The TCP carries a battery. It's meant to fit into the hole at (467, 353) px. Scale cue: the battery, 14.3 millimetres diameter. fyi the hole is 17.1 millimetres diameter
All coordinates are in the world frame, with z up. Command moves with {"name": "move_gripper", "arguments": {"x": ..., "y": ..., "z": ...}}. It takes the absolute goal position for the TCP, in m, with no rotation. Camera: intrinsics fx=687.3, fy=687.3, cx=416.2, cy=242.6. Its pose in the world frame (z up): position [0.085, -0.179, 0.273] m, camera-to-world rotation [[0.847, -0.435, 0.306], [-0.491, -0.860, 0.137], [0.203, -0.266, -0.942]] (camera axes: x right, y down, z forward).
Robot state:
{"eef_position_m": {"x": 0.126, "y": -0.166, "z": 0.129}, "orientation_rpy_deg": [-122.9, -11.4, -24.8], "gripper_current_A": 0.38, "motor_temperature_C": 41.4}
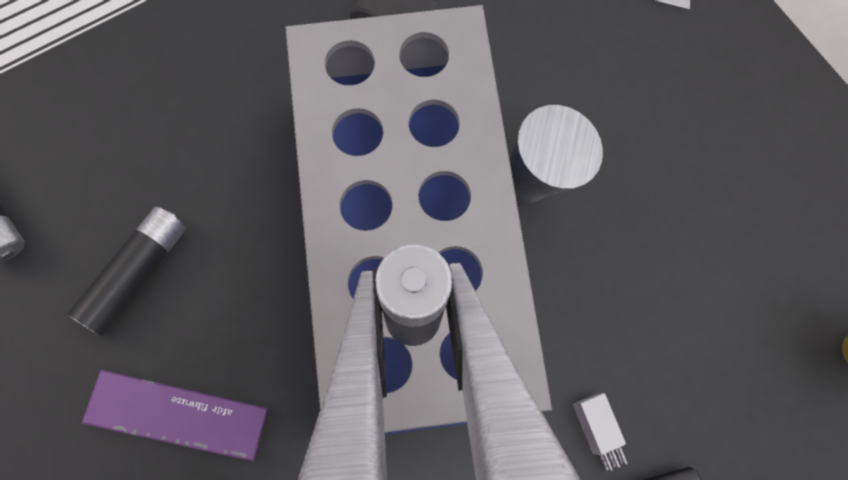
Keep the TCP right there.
{"name": "move_gripper", "arguments": {"x": 0.126, "y": -0.166, "z": 0.129}}
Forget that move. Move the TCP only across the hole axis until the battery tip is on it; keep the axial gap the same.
{"name": "move_gripper", "arguments": {"x": 0.137, "y": -0.179, "z": 0.132}}
